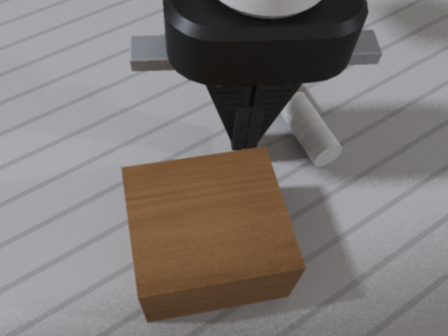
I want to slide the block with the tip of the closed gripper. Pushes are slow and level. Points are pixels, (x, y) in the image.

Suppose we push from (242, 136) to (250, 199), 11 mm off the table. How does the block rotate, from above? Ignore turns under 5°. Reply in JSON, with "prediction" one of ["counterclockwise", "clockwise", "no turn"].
{"prediction": "clockwise"}
